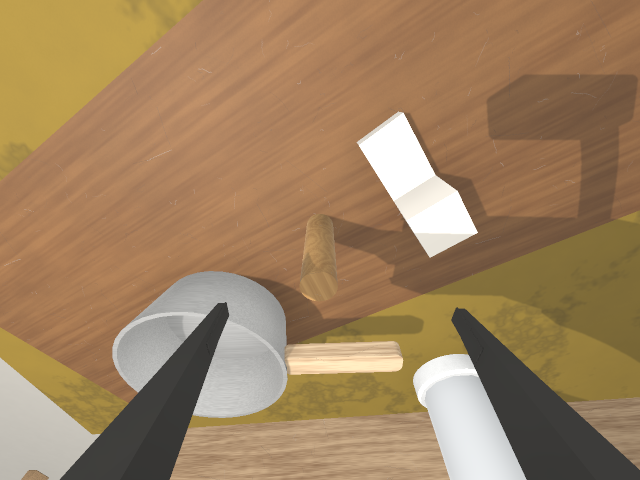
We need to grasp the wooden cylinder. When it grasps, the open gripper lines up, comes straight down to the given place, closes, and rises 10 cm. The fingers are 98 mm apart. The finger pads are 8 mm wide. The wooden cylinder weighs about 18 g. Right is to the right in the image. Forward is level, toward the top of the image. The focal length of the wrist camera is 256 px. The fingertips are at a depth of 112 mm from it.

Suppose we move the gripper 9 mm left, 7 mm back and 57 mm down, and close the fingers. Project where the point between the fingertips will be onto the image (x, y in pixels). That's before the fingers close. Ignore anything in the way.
(321, 253)

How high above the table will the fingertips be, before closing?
54 mm

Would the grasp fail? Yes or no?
No

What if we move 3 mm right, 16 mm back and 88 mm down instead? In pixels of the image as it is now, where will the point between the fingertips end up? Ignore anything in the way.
(336, 241)

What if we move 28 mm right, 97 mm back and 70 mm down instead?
(363, 333)
